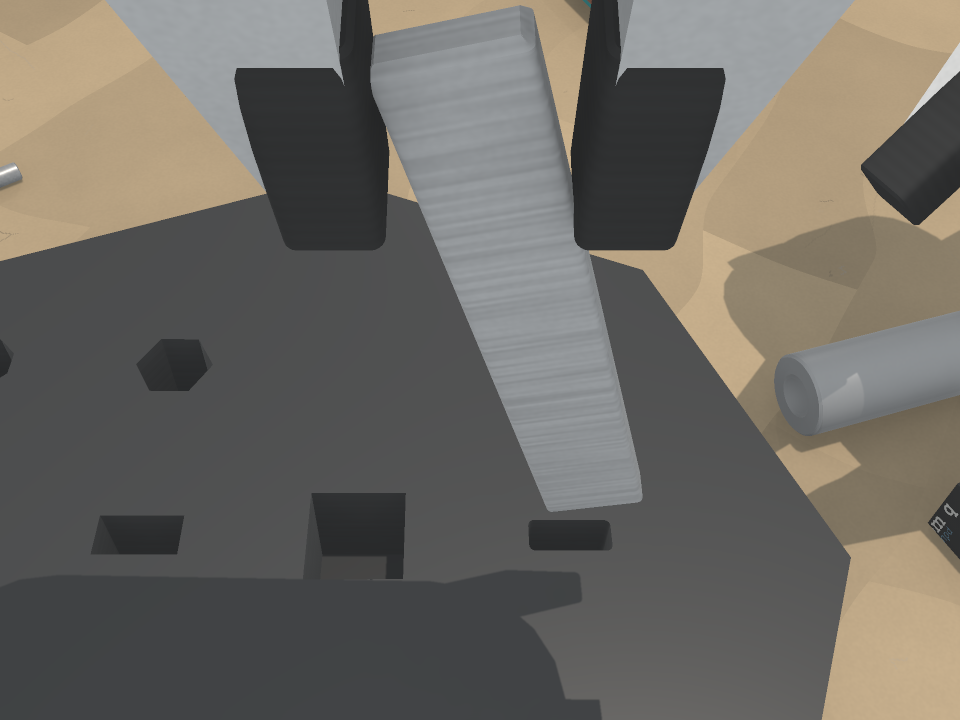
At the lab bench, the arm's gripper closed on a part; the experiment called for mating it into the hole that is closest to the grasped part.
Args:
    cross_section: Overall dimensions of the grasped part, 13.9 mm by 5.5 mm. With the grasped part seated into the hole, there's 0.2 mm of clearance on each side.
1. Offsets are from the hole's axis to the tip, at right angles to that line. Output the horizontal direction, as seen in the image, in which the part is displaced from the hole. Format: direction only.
right
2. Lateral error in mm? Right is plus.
2.2 mm
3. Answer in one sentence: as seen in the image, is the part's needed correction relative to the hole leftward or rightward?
Its needed correction is leftward.
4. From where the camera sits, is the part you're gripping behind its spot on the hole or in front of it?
In front
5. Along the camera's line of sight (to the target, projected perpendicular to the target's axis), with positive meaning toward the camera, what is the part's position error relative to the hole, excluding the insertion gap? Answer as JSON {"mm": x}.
{"mm": 8.4}
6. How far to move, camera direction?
8.4 mm away from the camera.
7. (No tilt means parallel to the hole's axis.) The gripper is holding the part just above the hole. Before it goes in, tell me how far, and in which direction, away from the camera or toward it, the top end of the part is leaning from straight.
9 degrees, toward the camera
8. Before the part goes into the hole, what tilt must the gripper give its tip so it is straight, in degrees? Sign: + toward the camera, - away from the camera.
+9°
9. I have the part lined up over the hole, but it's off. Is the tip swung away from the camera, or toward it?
Away from the camera.
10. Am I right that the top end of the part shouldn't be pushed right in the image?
No
